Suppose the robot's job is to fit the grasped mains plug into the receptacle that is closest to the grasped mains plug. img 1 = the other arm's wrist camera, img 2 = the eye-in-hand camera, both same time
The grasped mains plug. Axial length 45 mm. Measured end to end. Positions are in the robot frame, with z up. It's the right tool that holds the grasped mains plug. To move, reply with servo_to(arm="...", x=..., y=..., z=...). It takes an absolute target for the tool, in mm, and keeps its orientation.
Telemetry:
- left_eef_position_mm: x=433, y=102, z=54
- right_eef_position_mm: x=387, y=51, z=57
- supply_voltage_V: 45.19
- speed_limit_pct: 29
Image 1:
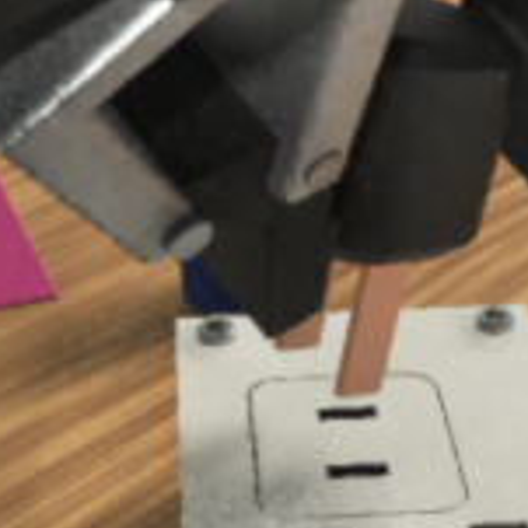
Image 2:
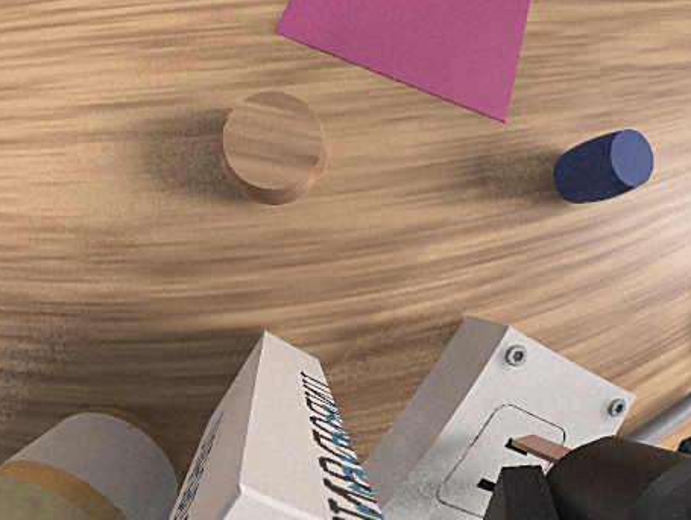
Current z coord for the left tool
54 mm
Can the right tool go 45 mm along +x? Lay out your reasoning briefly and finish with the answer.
Now at x=387, y=51, z=57
Move by x=45, y=0, z=0
x: 387 + 45 = 432
y: 51 + 0 = 51
z: 57 + 0 = 57
So: servo_to(arm="right", x=432, y=51, z=57)
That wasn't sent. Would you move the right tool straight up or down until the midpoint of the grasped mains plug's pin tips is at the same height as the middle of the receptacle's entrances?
servo_to(arm="right", x=387, y=51, z=49)
